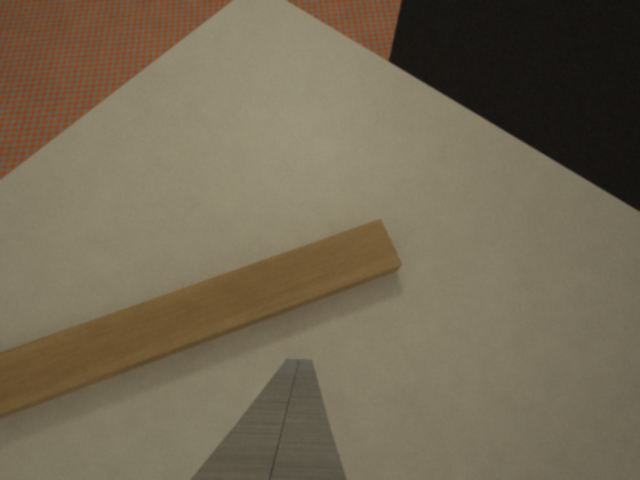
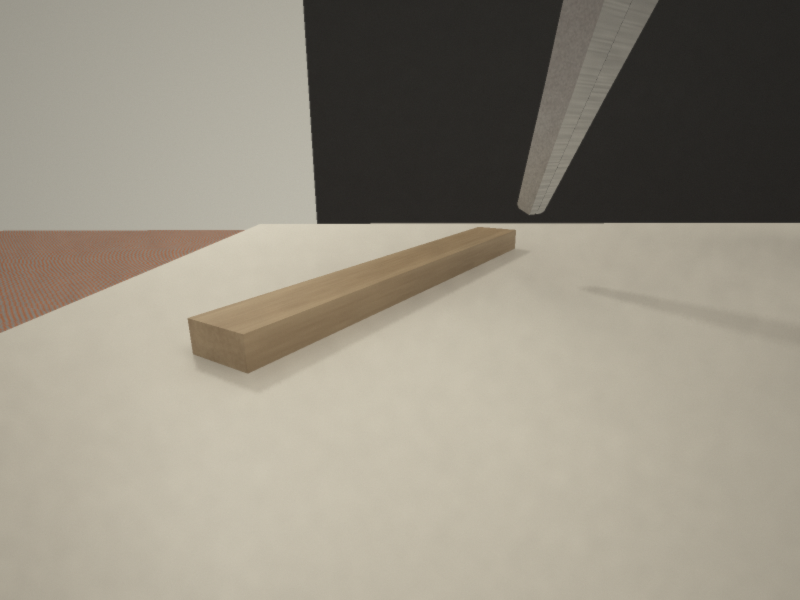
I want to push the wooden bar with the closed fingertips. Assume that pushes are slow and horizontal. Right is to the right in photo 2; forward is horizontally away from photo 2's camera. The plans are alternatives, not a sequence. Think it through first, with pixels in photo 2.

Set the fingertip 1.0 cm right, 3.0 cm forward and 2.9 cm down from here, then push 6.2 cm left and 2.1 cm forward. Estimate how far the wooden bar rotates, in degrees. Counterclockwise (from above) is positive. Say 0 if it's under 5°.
Center of mass: (408, 271)
Path: (529, 251) to (428, 246)
Looking along the push, its line passes 6.9 cm right of the center of mass.
Pushing on the right turns it counterclockwise.
Answer: 18

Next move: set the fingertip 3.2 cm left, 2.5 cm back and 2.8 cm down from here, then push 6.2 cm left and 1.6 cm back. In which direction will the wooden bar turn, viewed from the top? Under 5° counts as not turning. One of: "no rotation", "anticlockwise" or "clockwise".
Center of mass: (408, 271)
Path: (475, 271) to (352, 281)
Looking along the push, its line passes 1.8 cm left of the center of mass.
Pushing on the left turns it clockwise.
Answer: clockwise

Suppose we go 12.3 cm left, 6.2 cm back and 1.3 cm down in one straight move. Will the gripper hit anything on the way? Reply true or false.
Path of the gripper's tip: (529, 210) to (278, 262)
Height above the table: 3.6 cm to 2.2 cm
Nothing is in the way.
Answer: false

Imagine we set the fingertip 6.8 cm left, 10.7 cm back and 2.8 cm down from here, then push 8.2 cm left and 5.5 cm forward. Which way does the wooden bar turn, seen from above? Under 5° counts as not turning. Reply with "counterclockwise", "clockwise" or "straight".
Center of mass: (408, 271)
Path: (408, 329) to (227, 288)
Looking along the push, its line passes 7.7 cm left of the center of mass.
Pushing on the left turns it clockwise.
Answer: clockwise
